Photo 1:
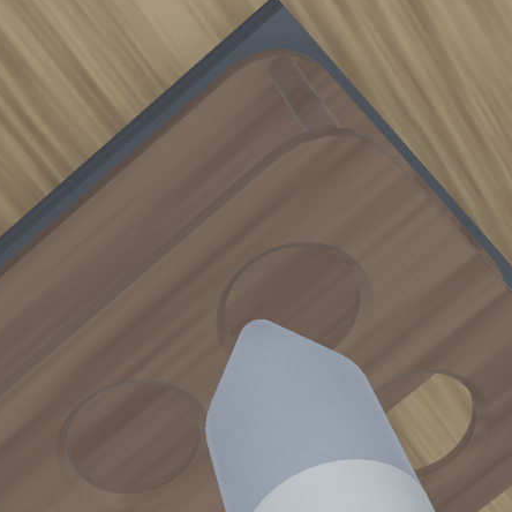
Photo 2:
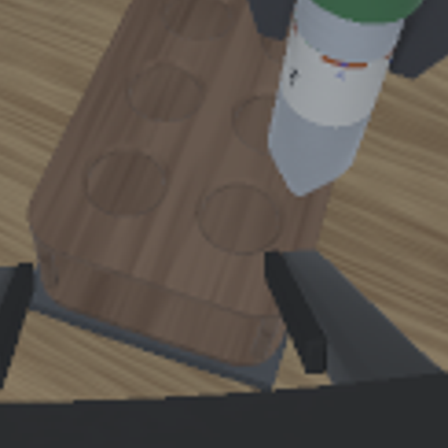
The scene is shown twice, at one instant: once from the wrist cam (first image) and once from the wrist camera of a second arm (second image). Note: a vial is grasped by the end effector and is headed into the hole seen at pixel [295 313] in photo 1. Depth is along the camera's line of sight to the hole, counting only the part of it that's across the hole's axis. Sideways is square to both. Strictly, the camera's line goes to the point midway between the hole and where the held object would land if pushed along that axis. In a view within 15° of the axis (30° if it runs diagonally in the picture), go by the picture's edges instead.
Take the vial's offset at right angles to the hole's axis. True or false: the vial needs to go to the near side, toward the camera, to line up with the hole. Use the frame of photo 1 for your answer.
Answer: False
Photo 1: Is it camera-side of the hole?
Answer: Yes.
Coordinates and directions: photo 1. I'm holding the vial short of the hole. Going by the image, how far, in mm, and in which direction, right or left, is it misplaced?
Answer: 6.2 mm, left
